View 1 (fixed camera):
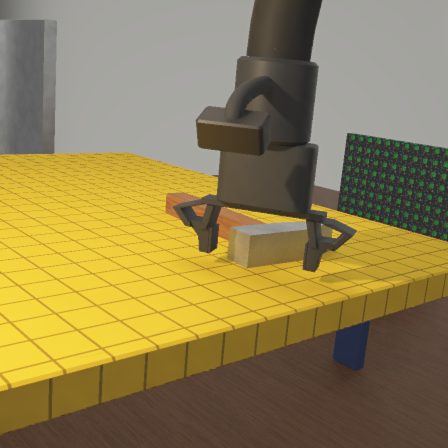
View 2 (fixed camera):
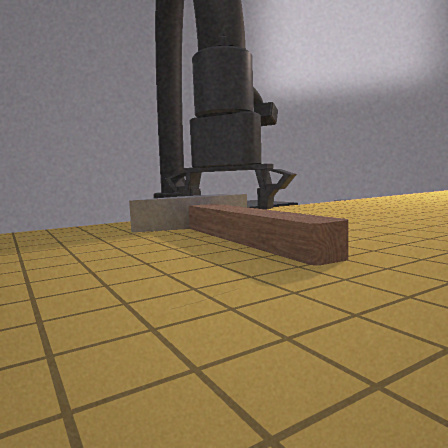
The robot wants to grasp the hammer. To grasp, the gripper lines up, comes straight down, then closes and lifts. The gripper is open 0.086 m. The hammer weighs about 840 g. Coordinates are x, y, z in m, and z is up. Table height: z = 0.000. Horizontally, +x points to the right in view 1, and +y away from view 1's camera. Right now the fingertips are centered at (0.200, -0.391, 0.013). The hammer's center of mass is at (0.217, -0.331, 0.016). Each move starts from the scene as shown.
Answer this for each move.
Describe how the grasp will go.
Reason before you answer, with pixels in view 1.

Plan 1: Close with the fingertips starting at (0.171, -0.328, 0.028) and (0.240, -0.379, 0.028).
Open fingertips: (226, 224) and (302, 243)
Their height above the table: 0.028 m
Way in: clear.
The fingers overlap it by 0.004 m from their tips.
Width at the pads: 0.038 m
Once gripped, the pads press on it about 15° from head-on.
Weight: about 840 g
Center of mass: (272, 240), 0.025 m horizontally from the middle of where it's gripped
That's more twist than the pads can resist.
Answer: It swings in the fingers, since they grip too far from its center of mass.

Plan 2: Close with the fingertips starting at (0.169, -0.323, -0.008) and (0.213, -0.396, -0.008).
Open fingertips: (221, 256) and (270, 283)
Their height above the table: -0.008 m
Way in: a finger hits the table at (280, 275).
Answer: A finger hits the table on the way in.
